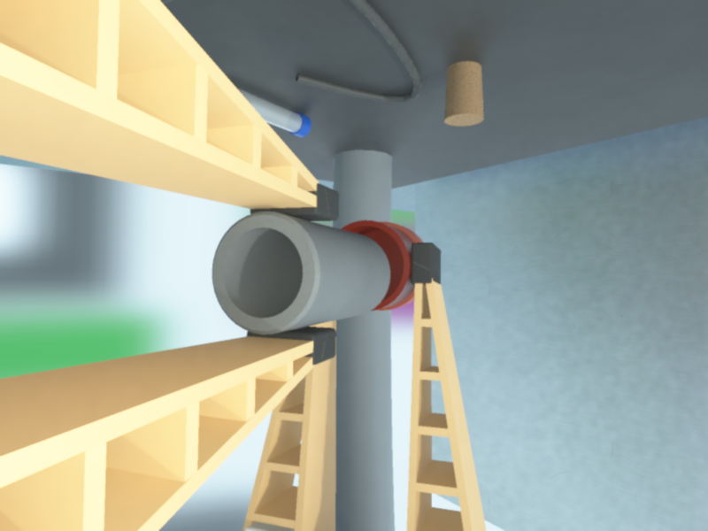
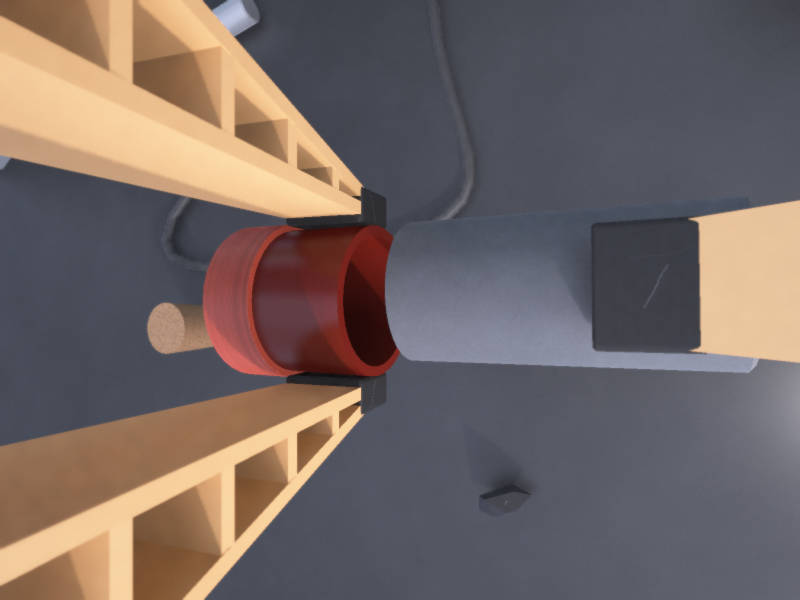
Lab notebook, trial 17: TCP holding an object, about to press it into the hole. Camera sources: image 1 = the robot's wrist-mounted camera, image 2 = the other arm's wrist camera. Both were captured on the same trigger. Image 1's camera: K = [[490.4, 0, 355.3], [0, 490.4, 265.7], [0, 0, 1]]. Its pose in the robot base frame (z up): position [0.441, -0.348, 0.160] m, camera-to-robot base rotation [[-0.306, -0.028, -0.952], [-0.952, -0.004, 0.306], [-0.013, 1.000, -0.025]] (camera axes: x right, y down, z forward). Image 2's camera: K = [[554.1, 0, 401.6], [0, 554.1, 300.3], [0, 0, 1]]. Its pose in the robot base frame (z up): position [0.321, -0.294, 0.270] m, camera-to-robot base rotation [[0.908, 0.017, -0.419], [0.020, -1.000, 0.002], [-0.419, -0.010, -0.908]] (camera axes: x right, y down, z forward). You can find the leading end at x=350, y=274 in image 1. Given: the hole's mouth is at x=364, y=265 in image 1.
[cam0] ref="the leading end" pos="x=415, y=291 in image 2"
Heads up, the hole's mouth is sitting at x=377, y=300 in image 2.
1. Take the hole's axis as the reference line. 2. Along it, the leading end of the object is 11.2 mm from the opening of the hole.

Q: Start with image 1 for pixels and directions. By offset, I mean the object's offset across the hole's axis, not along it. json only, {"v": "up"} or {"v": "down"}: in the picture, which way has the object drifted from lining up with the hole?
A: {"v": "down"}
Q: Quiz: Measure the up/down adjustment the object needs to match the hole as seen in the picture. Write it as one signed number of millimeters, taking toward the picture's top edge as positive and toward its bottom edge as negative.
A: +3 mm
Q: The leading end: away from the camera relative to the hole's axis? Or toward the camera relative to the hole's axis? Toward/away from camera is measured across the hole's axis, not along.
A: away
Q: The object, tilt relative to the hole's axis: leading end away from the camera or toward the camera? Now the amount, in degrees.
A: 1° toward
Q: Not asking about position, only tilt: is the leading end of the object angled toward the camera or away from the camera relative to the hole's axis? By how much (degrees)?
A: 1° toward
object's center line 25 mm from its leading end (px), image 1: x=322, y=274
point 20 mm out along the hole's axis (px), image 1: x=347, y=265
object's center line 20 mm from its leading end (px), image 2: x=506, y=289
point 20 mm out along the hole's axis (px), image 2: x=459, y=300
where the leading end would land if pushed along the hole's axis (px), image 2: x=371, y=291
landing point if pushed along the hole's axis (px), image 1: x=360, y=274
